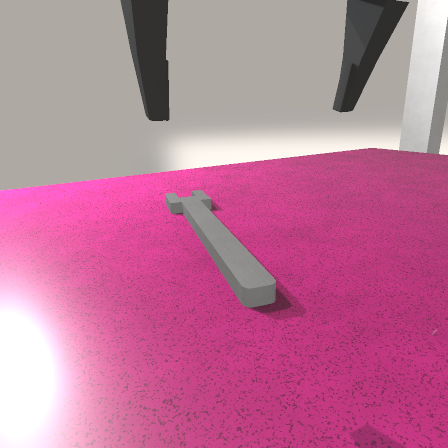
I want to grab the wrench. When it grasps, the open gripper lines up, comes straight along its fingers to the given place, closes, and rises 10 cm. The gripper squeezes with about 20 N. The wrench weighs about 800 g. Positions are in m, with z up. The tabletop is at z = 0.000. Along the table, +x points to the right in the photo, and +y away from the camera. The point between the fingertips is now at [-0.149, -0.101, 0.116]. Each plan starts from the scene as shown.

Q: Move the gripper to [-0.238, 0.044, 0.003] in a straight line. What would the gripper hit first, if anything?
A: The wrench

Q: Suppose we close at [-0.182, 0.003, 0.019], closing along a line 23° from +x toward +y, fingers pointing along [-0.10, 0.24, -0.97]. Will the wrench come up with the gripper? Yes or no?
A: No

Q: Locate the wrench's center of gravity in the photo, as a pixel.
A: [205, 223]
